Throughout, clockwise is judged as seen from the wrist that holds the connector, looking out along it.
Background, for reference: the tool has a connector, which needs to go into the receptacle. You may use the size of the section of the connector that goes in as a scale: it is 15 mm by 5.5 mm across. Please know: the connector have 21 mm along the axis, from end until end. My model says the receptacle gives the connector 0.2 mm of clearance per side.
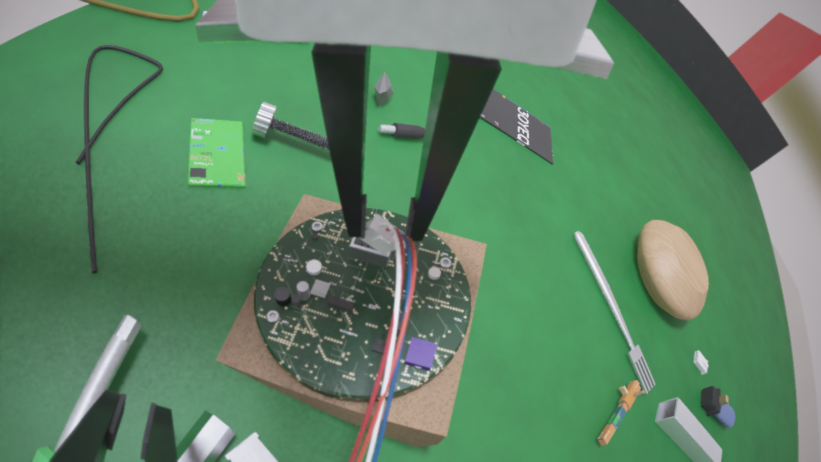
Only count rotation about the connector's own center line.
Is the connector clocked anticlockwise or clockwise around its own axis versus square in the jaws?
Clockwise
